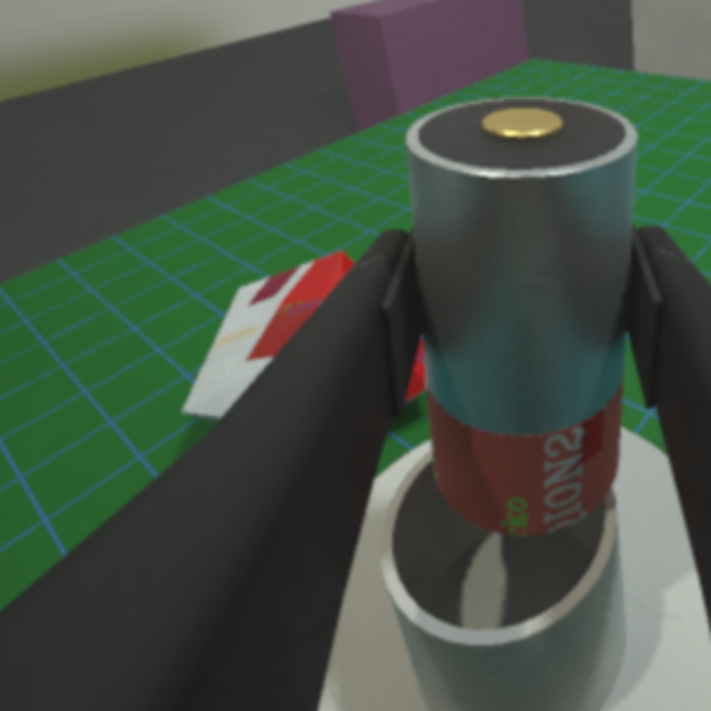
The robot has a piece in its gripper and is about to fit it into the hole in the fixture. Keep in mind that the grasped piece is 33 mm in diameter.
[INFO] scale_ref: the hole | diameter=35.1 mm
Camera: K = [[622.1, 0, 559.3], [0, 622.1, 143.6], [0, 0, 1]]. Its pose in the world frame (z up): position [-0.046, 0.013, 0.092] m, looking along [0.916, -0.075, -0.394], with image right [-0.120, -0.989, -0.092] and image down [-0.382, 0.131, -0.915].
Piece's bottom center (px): [527, 450]
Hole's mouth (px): [499, 511]
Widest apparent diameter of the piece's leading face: 186 px
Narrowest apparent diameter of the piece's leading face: 151 px
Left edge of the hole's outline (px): [391, 540]
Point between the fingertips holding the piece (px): [524, 271]
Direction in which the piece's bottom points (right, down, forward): [-0.01, 0.94, 0.35]
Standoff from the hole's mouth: 1.8 mm
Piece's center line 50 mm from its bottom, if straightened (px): [488, 205]
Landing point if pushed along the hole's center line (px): [528, 457]
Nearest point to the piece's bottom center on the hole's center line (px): [498, 504]

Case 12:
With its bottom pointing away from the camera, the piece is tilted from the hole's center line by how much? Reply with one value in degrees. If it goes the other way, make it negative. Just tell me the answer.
-1

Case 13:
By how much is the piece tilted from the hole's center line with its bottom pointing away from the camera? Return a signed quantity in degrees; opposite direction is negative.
-1

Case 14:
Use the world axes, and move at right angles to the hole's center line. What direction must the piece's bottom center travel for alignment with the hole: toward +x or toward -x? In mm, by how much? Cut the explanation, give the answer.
-x, 9.5 mm

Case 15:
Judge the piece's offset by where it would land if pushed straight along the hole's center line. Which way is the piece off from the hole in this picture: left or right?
right

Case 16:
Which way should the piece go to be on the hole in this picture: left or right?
left

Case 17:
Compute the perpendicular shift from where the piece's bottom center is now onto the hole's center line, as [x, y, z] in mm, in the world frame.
[-9.5, 5.4, 0.0]

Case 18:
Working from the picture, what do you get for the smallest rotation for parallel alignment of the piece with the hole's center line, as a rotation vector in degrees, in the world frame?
[-6, -2, 0]

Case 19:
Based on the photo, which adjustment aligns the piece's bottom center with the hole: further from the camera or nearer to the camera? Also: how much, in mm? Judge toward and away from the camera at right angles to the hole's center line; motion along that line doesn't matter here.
Nearer, 9.0 mm

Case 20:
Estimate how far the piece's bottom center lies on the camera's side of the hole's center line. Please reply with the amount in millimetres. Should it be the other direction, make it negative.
-9.0

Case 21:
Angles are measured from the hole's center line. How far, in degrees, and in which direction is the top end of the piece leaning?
6° to the right

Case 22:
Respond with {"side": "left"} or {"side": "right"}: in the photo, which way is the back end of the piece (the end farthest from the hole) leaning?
{"side": "right"}

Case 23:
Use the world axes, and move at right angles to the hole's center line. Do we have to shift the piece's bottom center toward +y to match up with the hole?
Yes

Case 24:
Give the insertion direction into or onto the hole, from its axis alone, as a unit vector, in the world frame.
[0.00, 0.00, -1.00]
